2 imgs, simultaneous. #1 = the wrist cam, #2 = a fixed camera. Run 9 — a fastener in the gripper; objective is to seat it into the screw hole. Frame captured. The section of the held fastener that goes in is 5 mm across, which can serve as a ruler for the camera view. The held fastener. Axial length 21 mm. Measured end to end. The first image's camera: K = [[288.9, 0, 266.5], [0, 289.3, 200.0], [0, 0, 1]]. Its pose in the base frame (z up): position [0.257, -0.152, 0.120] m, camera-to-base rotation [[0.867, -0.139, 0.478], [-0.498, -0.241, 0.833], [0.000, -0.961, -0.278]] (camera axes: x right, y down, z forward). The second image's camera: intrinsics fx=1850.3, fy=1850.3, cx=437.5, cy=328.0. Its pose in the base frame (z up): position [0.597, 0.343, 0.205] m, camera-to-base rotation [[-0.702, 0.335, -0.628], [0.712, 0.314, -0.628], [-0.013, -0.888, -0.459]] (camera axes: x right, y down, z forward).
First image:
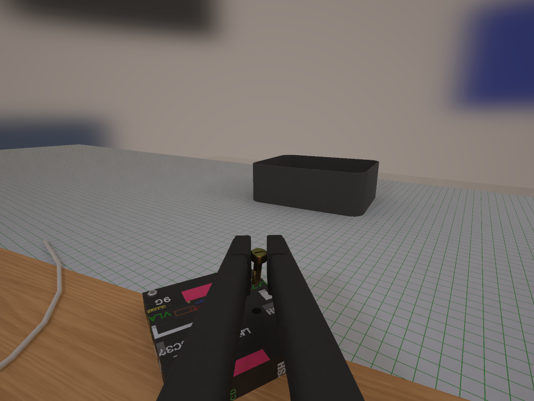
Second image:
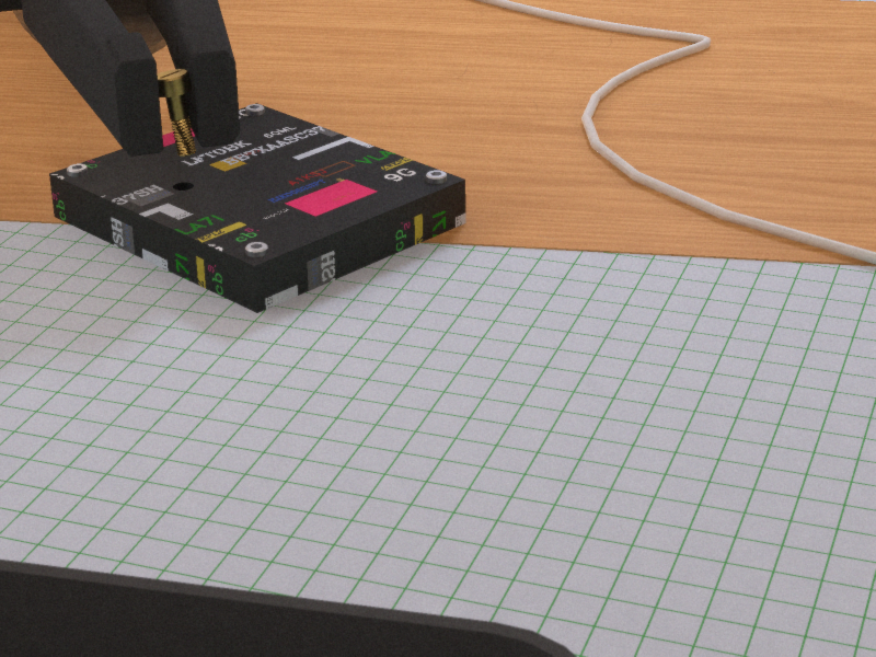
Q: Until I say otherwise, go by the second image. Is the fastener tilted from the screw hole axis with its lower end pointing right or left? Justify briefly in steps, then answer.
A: Lower end at [187, 153]
20 mm back along its center line: [171, 79]
If it were straight, that would be at [181, 79]
The difference has a component of 9.7 px left
At about 3.96 px/mm, that's 9.7 / 3.96 = 2.4 mm
Its back end leans asin(2.4 / 20) = 7° that way, so its lower end points right
=> Right
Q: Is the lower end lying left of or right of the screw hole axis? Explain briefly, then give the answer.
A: Lower end at [187, 153], screw hole at [183, 186]
Gap along the axis ≈ 12.7 mm
Pushed straight in, it lands at [190, 198]
Its miss has a component of 6.5 px right
Scale that way ≈ 3.81 px/mm
Offset = 6.5 / 3.81 = 1.7 mm
=> Right
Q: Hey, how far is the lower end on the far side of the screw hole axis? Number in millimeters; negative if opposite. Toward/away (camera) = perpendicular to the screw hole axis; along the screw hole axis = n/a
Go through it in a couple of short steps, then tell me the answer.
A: The second image: lower end at [187, 153], screw hole at [183, 186]
The first image: lower end at [255, 282], screw hole at [256, 310]
Let g be the gap along the axis, d the offset away from the second image's camera, and s the offset to the right in the second image
s ≈ 1.7 mm
In the second image it looks 8.5 mm out along the axis: 0.92 g + 0.38 d = 8.5
In the first image it looks 15.4 mm out along the axis: 0.8 g - 0.59 d + 0.1 s = 15.4
Solving: g = 12.8 mm, d = -8.5 mm
=> -8.5
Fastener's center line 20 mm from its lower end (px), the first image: [259, 253]
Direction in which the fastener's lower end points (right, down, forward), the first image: [-0.11, 0.92, 0.37]
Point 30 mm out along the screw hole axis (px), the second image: [174, 79]
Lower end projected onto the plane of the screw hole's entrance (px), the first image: [256, 301]
